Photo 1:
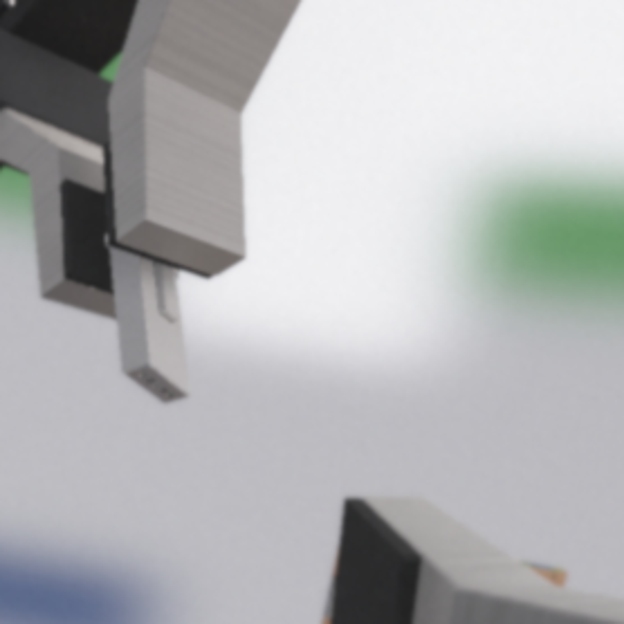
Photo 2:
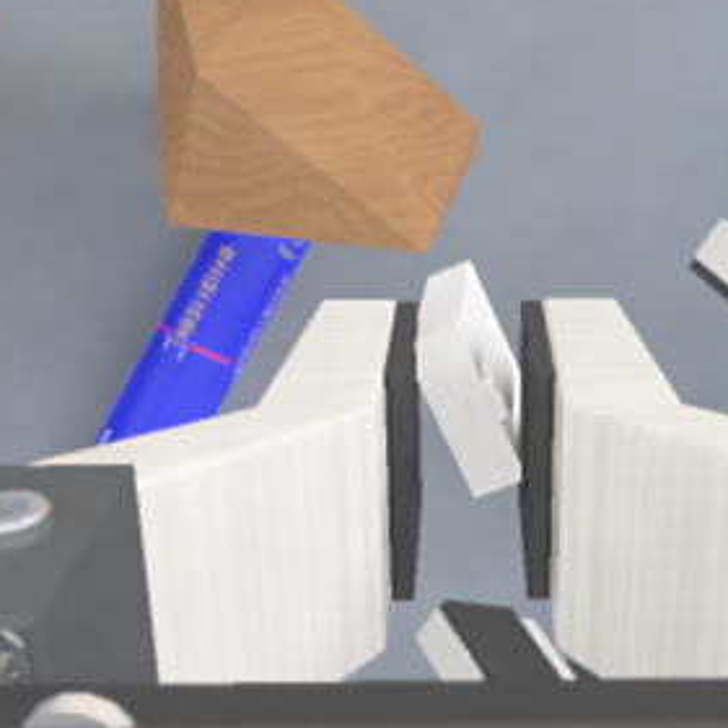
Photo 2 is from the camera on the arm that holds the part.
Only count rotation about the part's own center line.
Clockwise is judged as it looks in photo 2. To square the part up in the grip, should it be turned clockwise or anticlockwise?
clockwise

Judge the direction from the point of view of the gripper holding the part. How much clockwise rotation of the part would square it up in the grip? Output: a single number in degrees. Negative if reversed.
+23.4

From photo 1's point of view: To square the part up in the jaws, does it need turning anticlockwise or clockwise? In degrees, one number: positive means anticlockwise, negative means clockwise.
+23.4
